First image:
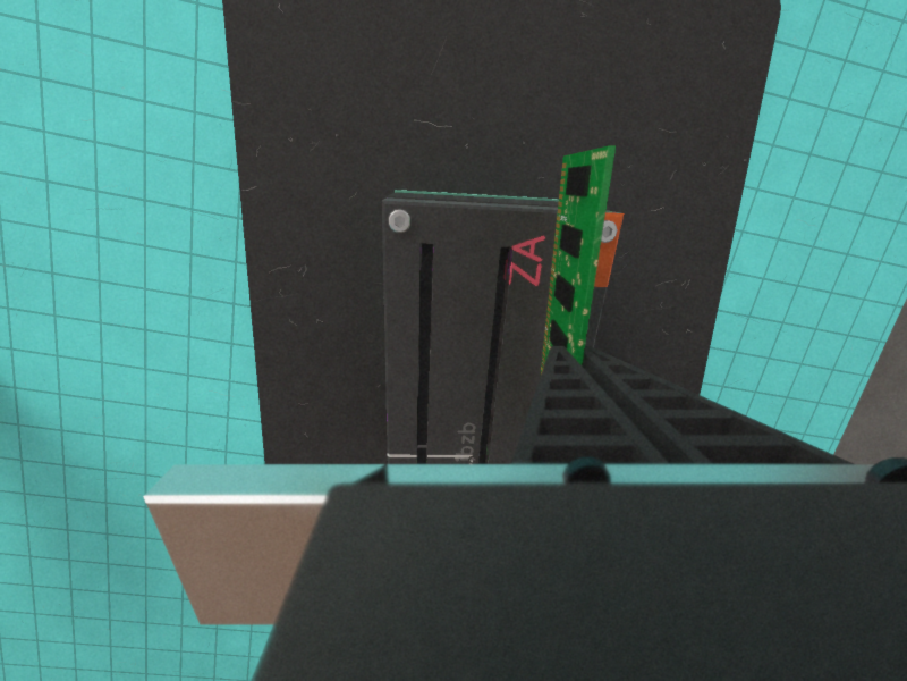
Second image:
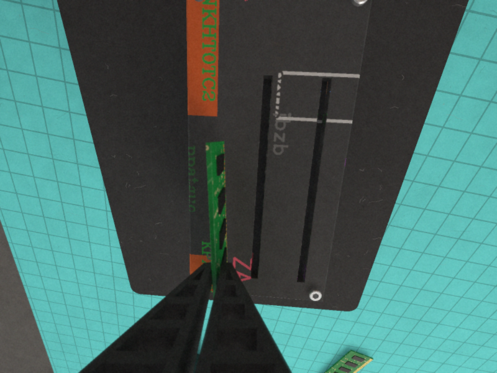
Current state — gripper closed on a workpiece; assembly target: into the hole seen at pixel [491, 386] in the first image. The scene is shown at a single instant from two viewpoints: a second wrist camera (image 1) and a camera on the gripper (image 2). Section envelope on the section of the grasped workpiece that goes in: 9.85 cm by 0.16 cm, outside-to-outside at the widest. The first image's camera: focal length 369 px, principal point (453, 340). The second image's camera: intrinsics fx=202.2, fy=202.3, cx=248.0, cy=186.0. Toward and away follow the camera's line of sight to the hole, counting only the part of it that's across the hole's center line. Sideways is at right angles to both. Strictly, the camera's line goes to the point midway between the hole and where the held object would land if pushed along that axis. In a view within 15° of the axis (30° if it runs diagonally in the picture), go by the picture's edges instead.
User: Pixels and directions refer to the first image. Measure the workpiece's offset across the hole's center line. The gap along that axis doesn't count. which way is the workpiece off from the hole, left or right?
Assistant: right
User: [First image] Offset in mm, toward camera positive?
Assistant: 16 mm
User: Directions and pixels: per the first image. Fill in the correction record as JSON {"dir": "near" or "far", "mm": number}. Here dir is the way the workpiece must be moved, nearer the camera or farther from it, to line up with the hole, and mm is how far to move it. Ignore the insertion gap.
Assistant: {"dir": "far", "mm": 16}
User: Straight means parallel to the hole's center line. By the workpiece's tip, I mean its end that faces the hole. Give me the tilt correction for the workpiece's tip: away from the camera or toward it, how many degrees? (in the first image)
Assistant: Toward the camera, 2°
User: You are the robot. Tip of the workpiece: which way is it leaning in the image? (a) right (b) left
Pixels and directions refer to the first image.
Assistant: a
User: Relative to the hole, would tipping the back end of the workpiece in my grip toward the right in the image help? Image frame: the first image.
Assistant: Yes
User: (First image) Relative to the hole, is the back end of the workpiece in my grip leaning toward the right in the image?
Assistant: No
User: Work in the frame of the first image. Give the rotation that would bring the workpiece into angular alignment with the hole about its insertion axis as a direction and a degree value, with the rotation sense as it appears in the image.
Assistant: clockwise 3 deg
